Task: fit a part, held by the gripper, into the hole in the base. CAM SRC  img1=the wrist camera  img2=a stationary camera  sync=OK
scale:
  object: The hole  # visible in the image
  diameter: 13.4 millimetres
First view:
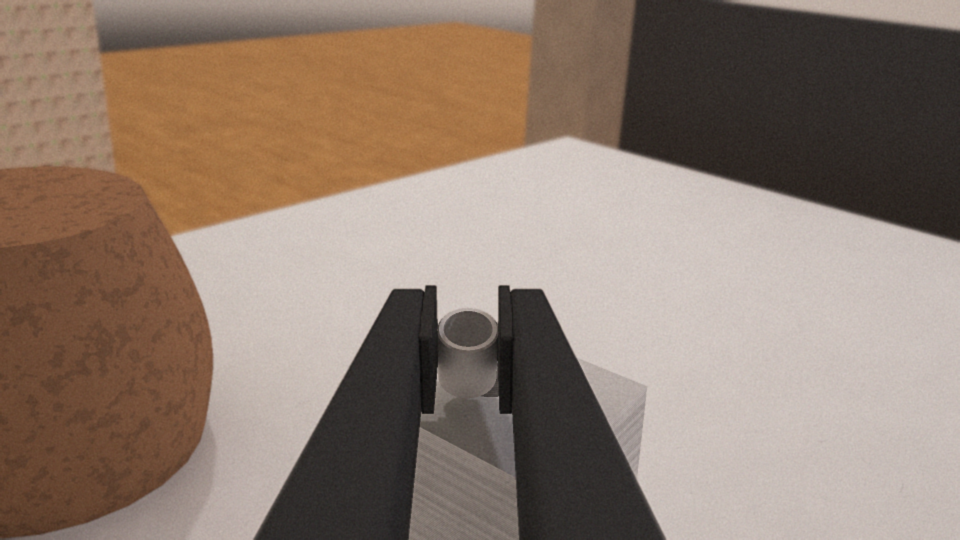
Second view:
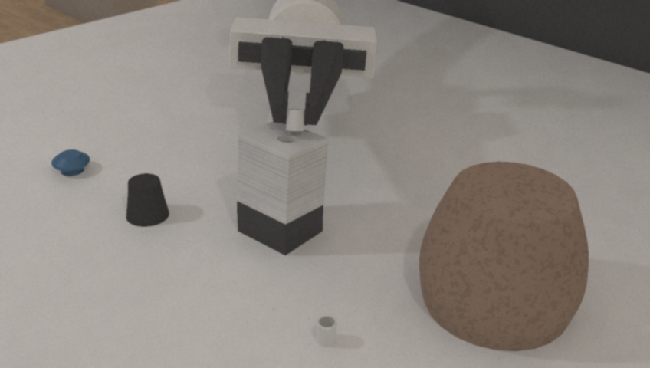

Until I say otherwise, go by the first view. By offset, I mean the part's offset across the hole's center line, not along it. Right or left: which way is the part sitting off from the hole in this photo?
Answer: left

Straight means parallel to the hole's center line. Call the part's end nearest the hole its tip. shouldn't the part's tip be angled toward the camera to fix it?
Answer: yes

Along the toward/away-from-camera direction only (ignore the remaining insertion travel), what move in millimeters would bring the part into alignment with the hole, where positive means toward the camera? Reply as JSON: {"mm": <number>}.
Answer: {"mm": -5.4}

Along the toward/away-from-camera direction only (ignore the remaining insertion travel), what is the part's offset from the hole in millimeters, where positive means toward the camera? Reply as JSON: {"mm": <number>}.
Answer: {"mm": 5.4}
